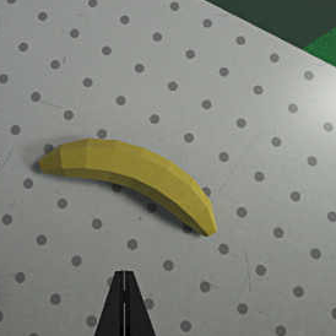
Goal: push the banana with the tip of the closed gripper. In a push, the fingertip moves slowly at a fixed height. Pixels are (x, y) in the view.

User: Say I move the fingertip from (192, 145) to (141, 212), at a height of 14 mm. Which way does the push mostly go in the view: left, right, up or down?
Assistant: down

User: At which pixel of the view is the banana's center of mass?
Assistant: (134, 174)

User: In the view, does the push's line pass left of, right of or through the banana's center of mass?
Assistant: Right of it

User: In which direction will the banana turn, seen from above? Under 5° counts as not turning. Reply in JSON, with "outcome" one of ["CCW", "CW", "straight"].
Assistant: {"outcome": "CW"}
